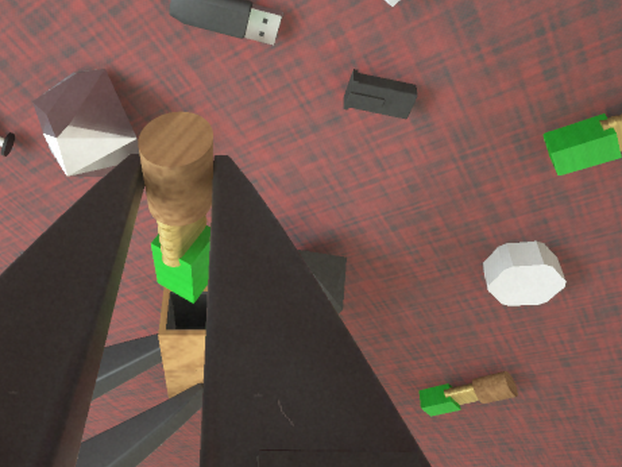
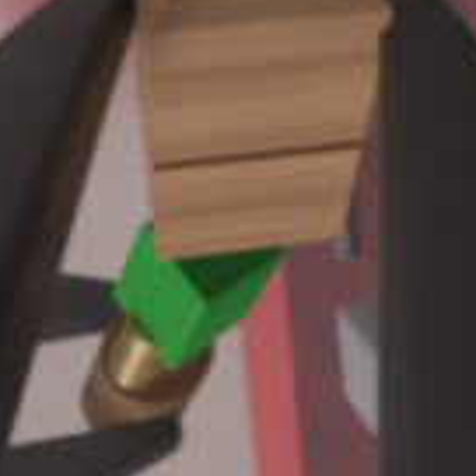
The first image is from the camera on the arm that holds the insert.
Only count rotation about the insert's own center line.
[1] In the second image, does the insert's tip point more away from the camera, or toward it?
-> toward
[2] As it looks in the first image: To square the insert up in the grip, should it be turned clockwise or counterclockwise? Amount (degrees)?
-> counterclockwise, 31 degrees
